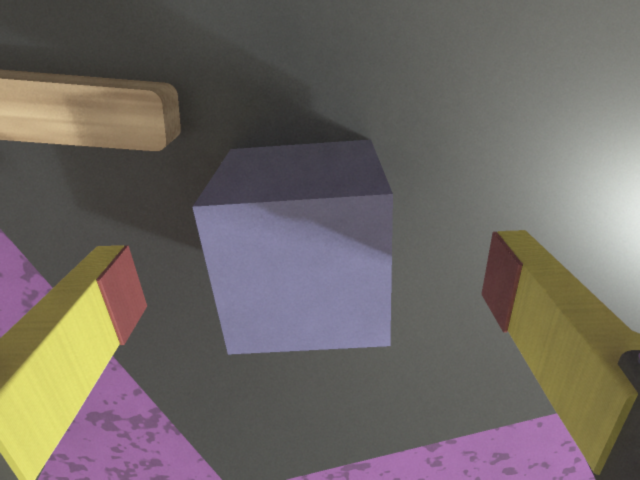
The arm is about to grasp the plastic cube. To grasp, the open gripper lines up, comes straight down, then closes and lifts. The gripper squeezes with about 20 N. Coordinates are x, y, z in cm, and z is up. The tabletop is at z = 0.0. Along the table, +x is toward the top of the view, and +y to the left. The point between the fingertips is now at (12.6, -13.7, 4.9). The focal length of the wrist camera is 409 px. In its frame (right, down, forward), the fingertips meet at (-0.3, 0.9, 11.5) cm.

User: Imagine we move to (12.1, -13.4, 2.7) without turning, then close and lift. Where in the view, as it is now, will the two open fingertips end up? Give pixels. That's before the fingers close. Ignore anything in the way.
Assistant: (158, 252) and (451, 241)

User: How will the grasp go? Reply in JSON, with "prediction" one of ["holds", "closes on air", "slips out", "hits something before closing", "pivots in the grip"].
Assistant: {"prediction": "holds"}

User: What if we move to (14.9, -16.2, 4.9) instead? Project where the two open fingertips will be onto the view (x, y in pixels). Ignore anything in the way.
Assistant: (218, 200) and (605, 184)

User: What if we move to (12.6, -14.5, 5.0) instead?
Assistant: (164, 277) and (514, 265)

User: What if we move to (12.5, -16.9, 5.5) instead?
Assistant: (247, 293) and (613, 280)

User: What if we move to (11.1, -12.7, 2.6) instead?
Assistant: (144, 276) and (425, 266)

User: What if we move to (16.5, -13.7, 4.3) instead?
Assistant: (114, 134) and (508, 117)
